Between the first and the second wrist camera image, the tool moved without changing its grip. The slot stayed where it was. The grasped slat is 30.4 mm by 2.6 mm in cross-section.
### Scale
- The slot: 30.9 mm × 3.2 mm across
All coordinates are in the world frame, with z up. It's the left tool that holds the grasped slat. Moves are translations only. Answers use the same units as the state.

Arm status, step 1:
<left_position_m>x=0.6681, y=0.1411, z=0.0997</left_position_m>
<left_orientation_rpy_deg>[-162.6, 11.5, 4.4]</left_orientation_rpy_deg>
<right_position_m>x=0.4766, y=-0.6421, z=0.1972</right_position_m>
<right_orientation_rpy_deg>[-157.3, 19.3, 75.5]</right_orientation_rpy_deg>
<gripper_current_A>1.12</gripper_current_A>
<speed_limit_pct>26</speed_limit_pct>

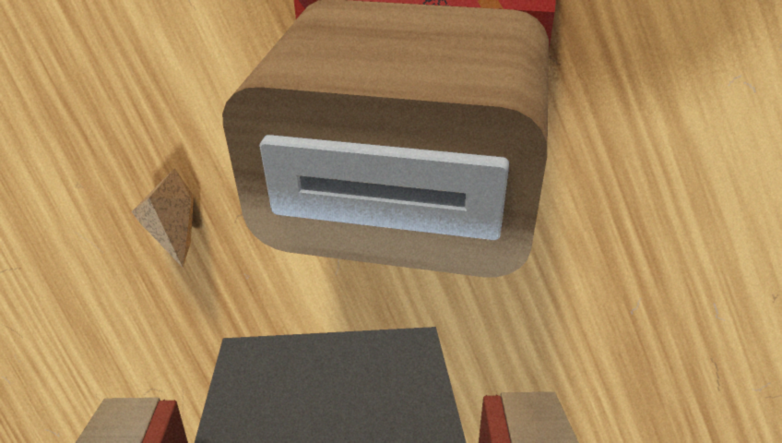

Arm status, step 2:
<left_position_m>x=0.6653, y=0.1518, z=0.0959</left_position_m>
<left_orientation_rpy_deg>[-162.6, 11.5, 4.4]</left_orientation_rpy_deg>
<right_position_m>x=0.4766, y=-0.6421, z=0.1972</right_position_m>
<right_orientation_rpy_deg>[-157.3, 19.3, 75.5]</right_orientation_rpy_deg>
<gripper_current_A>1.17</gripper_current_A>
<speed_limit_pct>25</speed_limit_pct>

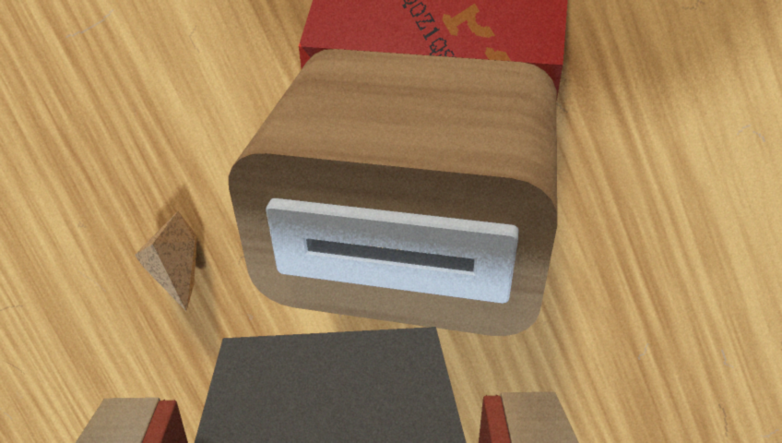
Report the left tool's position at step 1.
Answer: x=0.6681, y=0.1411, z=0.0997
